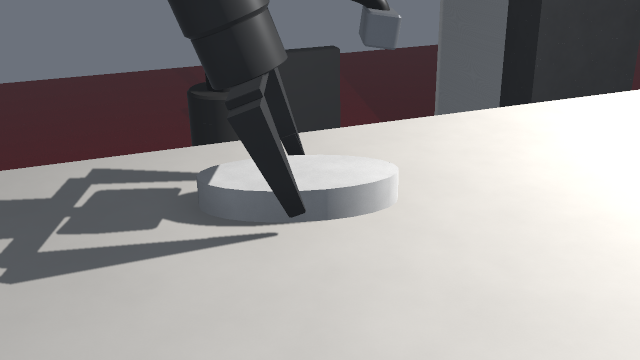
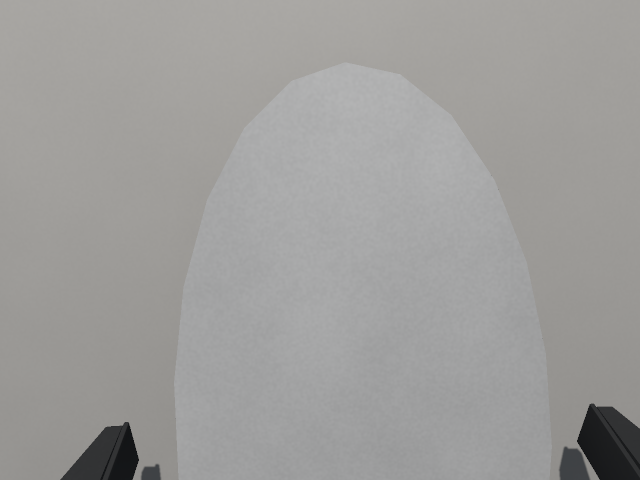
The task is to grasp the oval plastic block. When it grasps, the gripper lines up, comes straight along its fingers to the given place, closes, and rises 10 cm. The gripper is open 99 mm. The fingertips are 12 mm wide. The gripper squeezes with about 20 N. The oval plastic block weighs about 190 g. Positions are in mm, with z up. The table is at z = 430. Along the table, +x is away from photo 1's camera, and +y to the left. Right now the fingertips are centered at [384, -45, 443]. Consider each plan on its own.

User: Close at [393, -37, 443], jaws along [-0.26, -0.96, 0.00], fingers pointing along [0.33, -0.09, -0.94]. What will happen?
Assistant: A finger hits the oval plastic block on the way in.

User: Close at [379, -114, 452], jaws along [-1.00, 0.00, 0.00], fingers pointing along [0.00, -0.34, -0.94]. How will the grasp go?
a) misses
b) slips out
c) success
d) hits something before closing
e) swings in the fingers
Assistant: b

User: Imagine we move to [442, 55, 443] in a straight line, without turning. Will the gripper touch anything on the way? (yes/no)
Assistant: yes

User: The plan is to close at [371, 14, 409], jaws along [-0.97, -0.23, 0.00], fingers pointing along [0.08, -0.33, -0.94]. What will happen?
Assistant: A finger hits the table on the way in.
